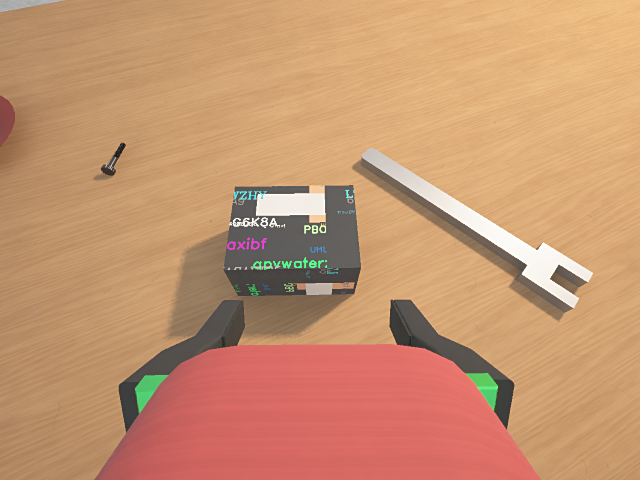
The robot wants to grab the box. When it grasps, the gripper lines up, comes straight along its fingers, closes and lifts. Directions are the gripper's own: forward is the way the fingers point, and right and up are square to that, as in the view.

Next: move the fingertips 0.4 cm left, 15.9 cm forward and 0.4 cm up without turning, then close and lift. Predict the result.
A finger hits the box on the way in.

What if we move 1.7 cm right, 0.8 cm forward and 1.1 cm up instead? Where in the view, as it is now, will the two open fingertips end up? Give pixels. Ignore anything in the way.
(283, 282) and (424, 282)

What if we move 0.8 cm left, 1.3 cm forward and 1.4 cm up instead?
(230, 272) and (367, 272)
